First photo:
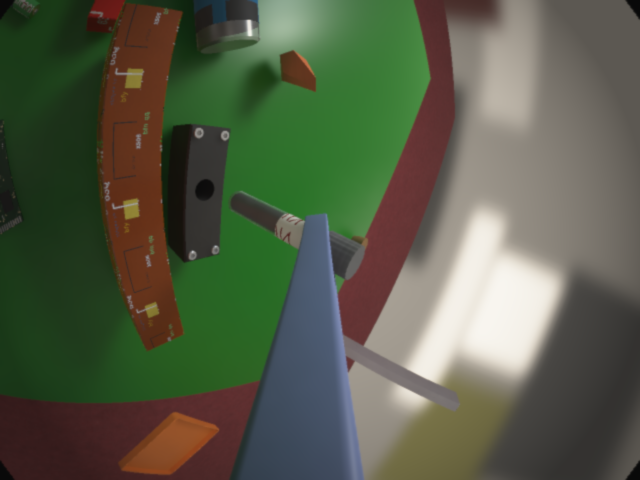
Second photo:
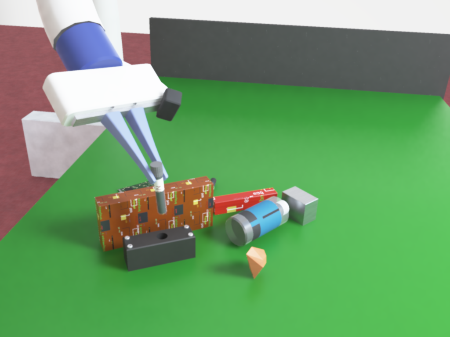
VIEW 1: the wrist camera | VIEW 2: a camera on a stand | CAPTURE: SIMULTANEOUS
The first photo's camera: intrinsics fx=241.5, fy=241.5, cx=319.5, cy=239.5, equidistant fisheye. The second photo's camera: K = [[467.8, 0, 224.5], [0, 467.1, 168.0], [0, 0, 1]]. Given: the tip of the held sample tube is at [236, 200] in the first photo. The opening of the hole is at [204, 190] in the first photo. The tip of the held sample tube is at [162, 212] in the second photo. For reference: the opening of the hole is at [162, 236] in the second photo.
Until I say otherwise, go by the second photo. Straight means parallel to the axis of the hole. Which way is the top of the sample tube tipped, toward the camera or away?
toward
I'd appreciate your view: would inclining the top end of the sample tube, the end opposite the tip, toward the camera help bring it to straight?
No
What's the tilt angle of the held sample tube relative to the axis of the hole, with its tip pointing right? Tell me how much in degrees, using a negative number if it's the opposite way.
+4
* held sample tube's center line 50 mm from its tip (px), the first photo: [307, 238]
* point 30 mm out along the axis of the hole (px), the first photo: [228, 200]
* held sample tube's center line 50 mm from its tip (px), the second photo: [158, 180]
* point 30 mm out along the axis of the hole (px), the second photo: [161, 217]
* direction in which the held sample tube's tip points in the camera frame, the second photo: [0.03, 0.85, 0.53]
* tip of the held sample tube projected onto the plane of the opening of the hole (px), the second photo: [163, 235]
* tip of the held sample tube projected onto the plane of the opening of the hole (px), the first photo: [205, 188]
